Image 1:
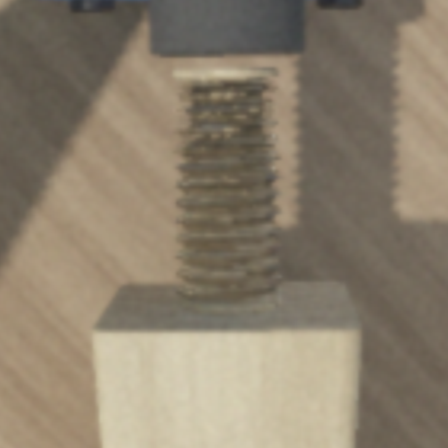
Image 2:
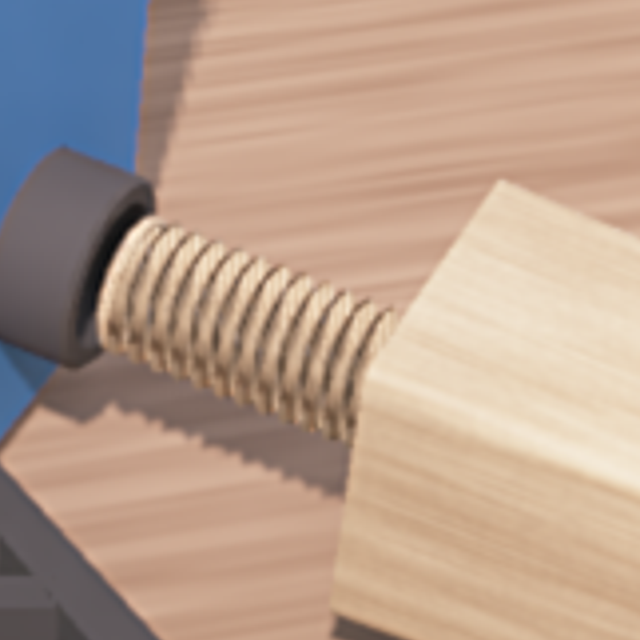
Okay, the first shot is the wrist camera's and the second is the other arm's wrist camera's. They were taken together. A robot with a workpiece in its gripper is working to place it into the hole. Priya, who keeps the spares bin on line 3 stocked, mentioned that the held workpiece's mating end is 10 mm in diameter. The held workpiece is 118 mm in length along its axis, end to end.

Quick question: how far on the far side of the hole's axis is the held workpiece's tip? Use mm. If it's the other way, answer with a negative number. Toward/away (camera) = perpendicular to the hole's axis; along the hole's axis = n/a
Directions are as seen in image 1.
-0.1
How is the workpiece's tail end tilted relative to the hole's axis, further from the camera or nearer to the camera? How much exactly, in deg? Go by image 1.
0°
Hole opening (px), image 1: (227, 55)
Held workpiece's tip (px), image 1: (226, 68)
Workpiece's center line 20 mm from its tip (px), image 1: (229, 289)
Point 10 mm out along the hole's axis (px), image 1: (228, 166)
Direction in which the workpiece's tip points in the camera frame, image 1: [-0.01, -0.98, -0.19]
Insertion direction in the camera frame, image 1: [-0.01, -0.98, -0.19]
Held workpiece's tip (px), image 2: (128, 282)
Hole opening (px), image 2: (113, 275)
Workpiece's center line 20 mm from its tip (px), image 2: (396, 388)
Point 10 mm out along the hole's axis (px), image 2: (244, 328)
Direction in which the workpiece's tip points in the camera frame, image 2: [-0.88, -0.35, 0.31]
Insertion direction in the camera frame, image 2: [-0.88, -0.35, 0.31]
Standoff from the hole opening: 1.2 mm
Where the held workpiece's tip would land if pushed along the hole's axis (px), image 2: (112, 275)
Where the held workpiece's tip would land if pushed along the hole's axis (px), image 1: (226, 55)
